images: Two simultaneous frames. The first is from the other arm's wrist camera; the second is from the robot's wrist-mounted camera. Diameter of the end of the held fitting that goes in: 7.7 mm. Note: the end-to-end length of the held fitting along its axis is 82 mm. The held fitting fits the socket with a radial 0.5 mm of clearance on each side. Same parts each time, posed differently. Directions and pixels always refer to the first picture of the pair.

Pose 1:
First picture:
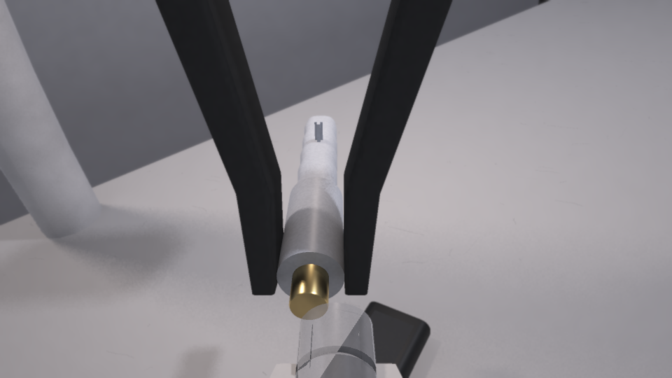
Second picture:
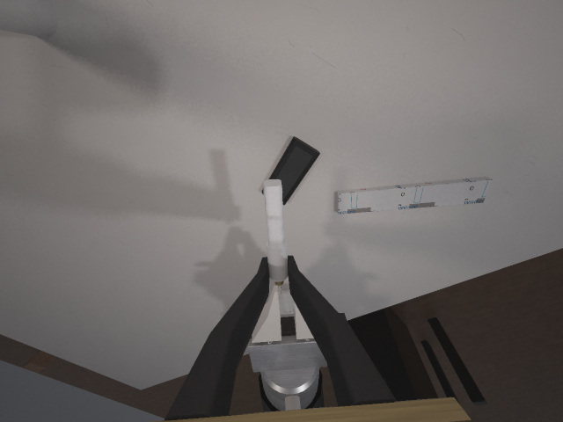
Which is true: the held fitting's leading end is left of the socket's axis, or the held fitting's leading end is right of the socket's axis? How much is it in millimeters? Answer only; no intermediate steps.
left, 5.3 mm
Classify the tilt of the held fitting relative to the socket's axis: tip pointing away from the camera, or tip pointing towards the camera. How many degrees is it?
0 degrees
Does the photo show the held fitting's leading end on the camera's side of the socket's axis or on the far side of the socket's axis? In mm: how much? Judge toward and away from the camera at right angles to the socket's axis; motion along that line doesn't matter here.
far side, 0.6 mm
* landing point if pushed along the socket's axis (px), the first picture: (307, 329)
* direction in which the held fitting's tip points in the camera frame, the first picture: [0.00, 0.53, -0.85]

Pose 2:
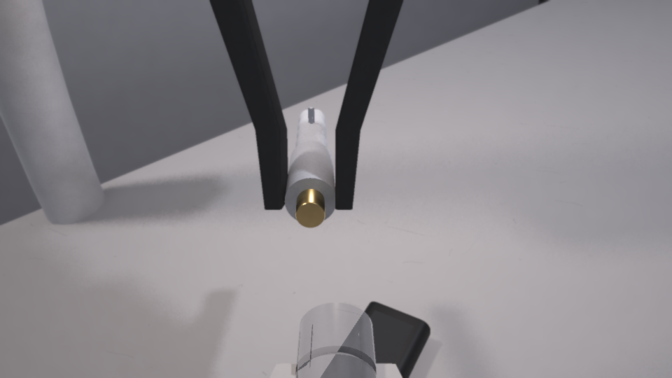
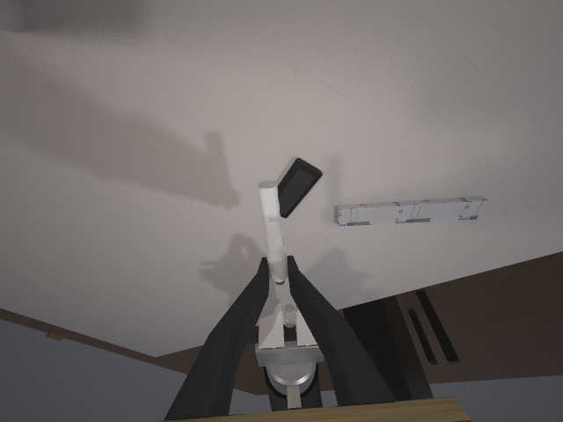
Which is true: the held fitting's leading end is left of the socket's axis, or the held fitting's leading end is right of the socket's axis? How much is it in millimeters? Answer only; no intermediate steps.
left, 6.5 mm
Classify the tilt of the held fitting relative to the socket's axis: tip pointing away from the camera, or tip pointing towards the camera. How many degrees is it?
towards, 6 degrees
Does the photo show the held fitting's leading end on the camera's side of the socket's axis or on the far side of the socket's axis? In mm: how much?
far side, 1.9 mm
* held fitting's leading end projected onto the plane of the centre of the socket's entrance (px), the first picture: (300, 334)
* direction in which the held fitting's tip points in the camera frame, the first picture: [0.04, 0.43, -0.90]

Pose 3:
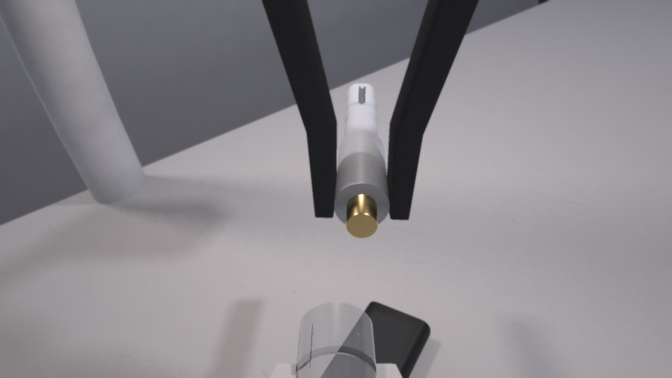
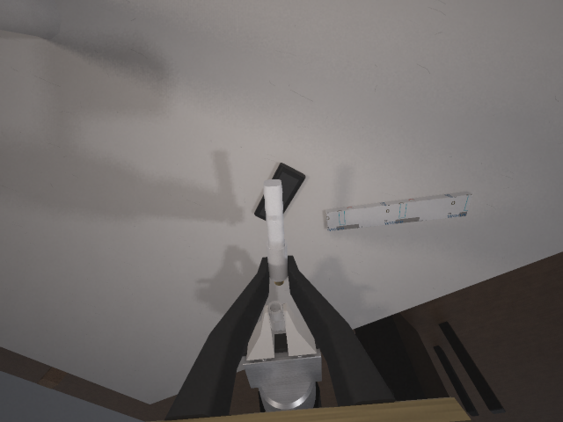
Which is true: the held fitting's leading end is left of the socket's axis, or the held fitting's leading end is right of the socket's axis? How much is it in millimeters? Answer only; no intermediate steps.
right, 6.3 mm
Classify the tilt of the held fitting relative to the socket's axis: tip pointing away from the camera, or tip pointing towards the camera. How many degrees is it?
away, 2 degrees
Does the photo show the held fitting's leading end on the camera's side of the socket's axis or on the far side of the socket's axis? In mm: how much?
camera's side, 0.5 mm
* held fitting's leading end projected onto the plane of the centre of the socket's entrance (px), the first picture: (370, 325)
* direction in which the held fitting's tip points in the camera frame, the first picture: [-0.05, 0.56, -0.83]

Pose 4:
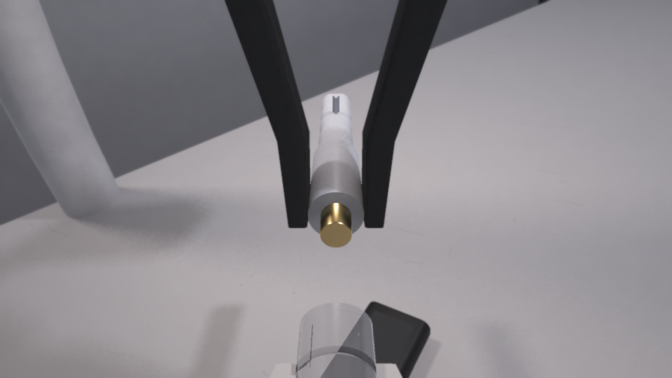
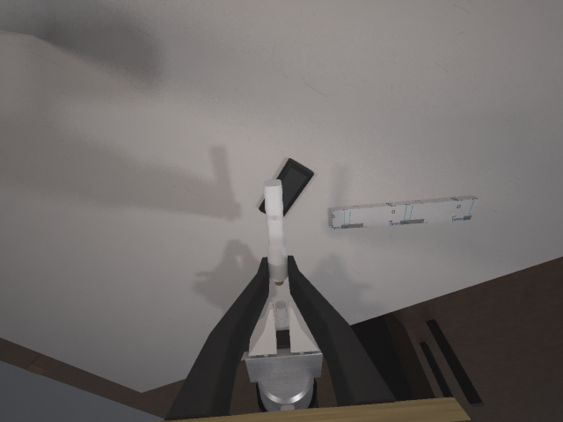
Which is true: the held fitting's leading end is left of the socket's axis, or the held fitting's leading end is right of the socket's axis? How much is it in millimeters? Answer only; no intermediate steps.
0.0 mm
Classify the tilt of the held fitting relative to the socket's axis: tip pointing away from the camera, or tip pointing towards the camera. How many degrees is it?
0 degrees
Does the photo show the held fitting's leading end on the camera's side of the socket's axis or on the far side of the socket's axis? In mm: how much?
0.0 mm
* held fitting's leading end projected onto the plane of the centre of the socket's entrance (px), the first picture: (336, 328)
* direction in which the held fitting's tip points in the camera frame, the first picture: [0.00, 0.53, -0.85]
